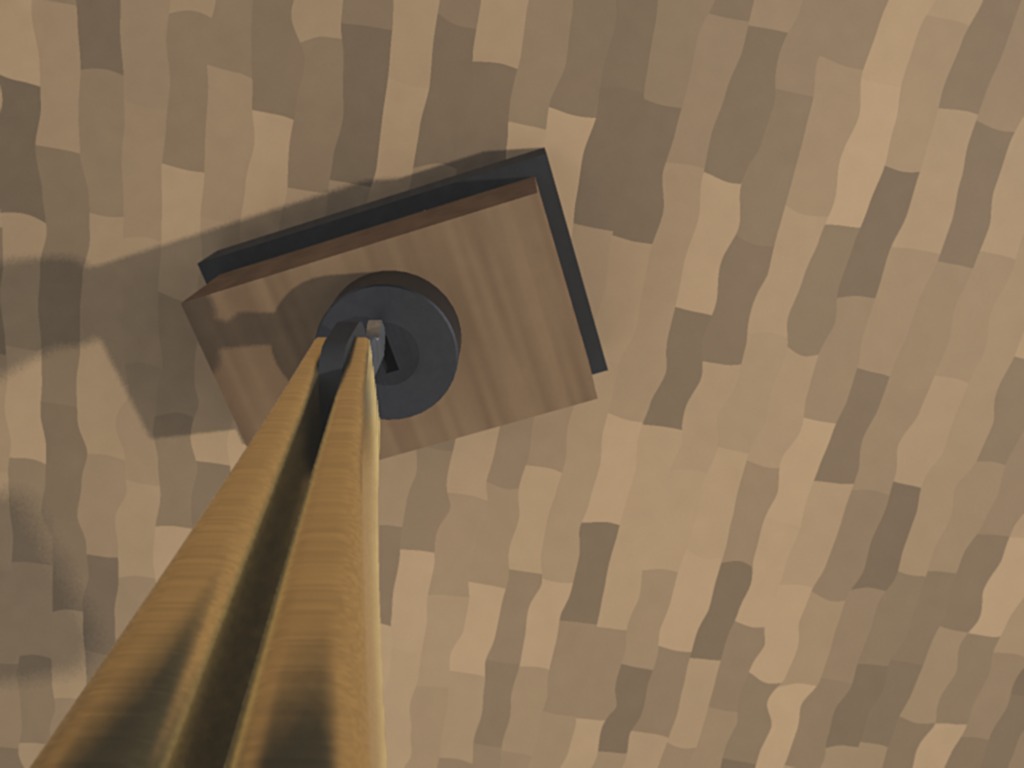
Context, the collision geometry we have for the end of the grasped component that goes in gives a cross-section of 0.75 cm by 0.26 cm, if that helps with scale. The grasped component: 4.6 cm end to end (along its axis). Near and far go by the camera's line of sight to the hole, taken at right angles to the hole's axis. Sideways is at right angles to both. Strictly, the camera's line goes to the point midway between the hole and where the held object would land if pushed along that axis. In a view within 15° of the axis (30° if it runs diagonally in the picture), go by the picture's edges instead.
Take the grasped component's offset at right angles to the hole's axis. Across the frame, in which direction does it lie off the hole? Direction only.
left
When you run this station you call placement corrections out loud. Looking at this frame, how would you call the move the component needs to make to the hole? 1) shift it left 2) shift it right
2
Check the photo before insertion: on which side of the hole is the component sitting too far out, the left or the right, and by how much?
The left, 3.2 mm
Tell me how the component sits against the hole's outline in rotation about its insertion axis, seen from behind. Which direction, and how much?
Clockwise, 17 degrees
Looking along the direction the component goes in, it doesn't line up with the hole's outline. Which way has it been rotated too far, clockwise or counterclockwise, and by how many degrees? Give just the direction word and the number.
clockwise 17
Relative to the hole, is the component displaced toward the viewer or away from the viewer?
Toward the viewer
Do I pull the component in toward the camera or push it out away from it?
Push it out away from the camera, 3.5 mm.
